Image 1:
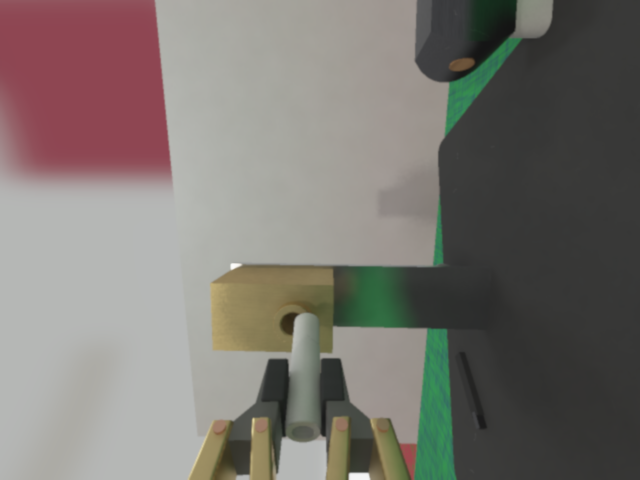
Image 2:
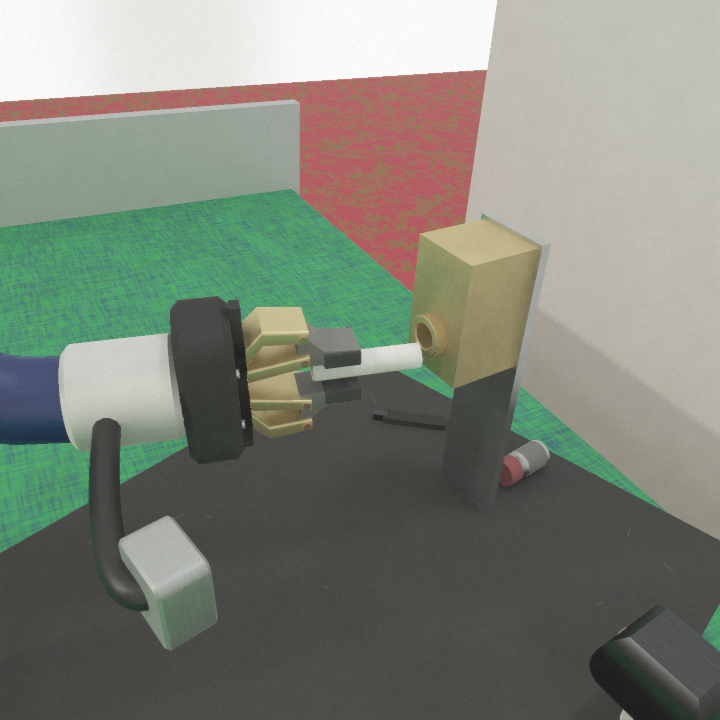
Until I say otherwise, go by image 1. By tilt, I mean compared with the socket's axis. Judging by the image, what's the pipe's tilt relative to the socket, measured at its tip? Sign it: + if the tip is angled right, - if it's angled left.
-7°
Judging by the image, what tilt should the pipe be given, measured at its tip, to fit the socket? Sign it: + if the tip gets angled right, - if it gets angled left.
7°
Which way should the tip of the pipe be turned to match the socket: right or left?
Right
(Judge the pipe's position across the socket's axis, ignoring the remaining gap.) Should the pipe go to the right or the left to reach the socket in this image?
The left
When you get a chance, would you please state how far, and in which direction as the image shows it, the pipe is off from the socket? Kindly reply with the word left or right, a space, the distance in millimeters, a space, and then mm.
right 7.9 mm
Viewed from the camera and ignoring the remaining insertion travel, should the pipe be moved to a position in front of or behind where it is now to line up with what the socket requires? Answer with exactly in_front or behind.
behind
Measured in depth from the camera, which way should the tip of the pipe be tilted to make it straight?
Away from the camera
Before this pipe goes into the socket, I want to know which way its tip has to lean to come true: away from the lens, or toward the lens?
Away from the lens
